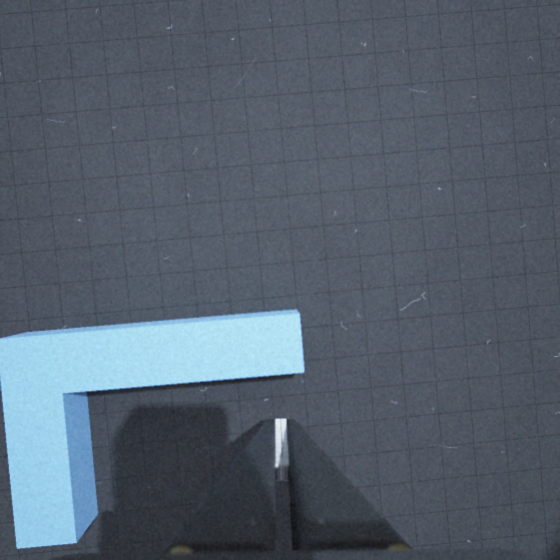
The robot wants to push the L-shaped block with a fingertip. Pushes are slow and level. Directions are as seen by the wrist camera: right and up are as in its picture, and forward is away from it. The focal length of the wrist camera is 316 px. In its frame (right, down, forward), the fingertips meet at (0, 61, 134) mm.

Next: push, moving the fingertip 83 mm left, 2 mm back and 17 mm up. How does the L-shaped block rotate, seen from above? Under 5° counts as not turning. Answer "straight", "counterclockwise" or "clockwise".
straight
